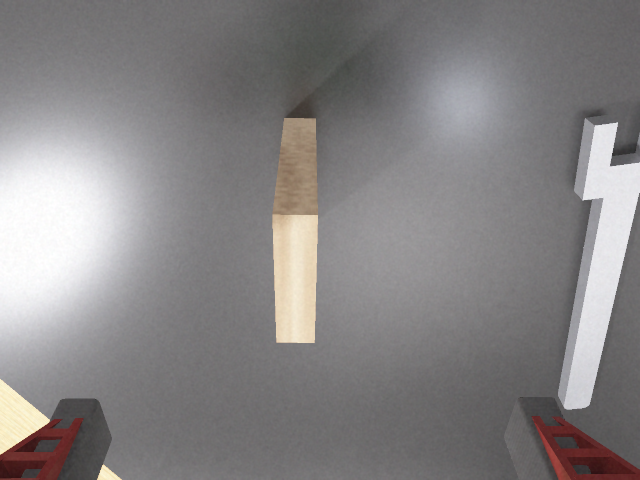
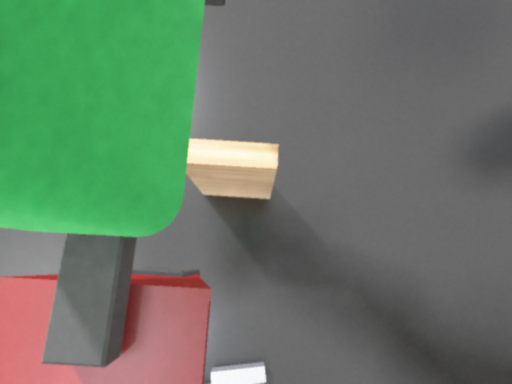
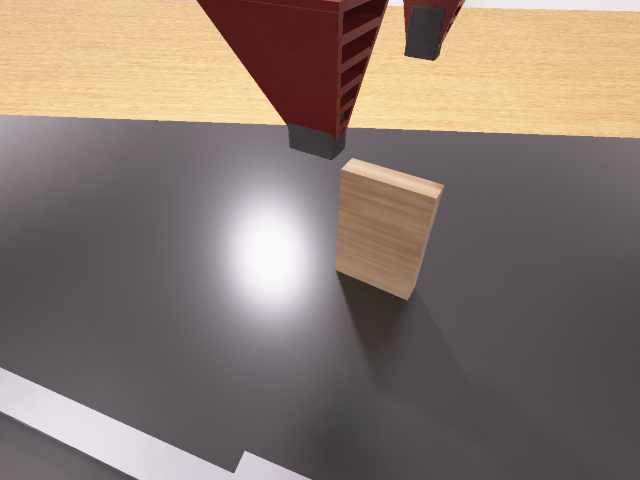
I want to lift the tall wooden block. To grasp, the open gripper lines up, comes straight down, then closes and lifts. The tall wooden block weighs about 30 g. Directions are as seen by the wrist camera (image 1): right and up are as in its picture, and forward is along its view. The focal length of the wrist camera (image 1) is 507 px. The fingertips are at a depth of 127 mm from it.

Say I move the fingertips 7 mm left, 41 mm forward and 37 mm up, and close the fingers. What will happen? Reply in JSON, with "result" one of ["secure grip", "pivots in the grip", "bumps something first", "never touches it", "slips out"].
{"result": "secure grip"}

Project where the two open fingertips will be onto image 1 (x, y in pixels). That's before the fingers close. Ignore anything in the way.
(137, 262) and (441, 263)
